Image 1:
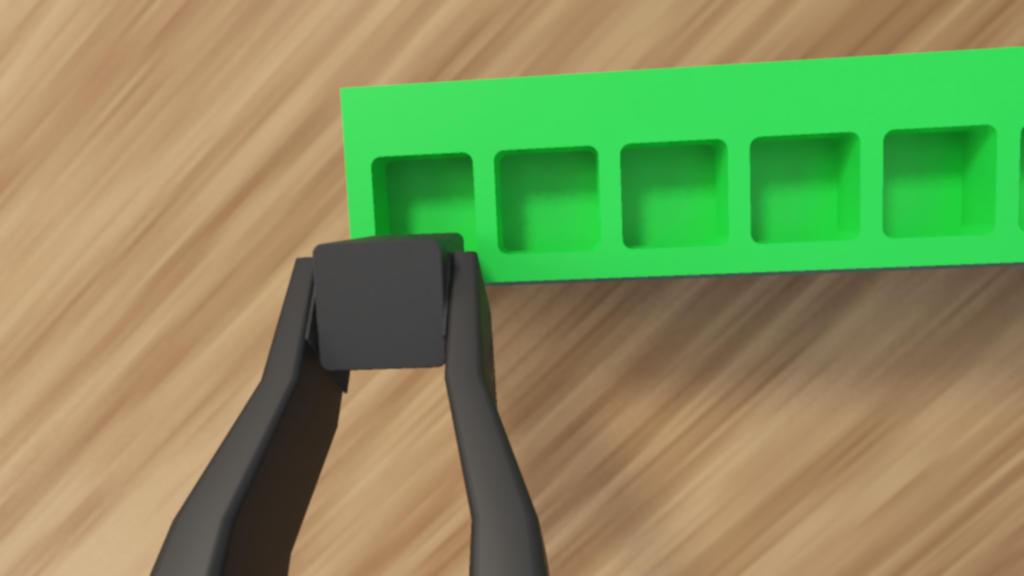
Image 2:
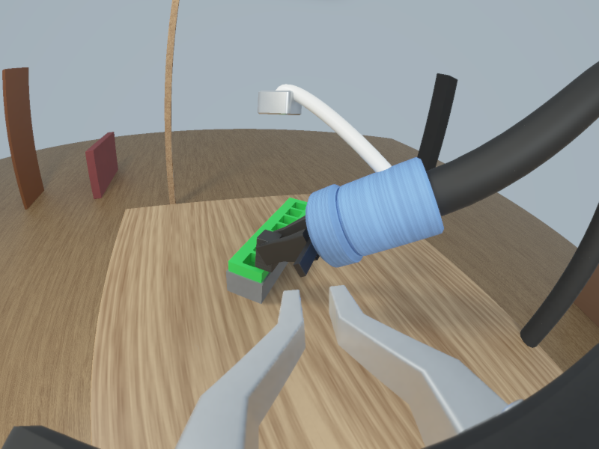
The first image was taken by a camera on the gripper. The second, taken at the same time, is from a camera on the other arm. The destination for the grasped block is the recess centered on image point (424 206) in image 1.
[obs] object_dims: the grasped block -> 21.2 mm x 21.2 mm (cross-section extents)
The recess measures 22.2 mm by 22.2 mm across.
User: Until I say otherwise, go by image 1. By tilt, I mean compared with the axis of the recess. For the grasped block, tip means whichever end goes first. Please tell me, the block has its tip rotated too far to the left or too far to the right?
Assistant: Too far to the left.
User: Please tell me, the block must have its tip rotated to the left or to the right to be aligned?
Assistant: To the right.
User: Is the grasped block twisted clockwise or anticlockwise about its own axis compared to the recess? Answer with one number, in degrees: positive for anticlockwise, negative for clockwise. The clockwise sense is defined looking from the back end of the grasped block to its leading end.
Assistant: 0
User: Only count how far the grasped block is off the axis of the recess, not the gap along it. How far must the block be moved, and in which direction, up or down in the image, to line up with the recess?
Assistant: 16.4 mm up
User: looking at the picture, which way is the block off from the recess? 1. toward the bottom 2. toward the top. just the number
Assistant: 1
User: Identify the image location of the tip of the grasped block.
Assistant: (416, 283)
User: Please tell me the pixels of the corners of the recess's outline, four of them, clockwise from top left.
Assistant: (370, 157), (472, 151), (477, 255), (376, 259)
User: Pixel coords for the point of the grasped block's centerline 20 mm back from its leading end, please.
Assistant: (399, 293)
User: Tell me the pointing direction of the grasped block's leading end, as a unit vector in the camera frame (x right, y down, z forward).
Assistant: [0.03, -0.11, 0.99]
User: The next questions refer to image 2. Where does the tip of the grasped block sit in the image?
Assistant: (266, 264)
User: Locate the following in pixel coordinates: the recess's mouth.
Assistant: (254, 260)
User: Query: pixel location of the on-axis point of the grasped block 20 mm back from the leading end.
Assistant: (268, 250)
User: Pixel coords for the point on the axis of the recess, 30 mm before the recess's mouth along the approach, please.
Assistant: (255, 239)
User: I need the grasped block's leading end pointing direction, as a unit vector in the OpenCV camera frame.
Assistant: [-0.14, 0.87, 0.47]
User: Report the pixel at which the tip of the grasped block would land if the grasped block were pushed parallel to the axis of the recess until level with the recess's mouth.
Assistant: (266, 265)
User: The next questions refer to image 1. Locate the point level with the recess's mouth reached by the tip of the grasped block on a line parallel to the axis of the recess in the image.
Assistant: (418, 282)
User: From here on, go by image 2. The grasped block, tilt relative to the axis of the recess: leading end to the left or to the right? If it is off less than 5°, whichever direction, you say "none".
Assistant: none
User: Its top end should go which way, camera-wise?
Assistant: Toward the camera.
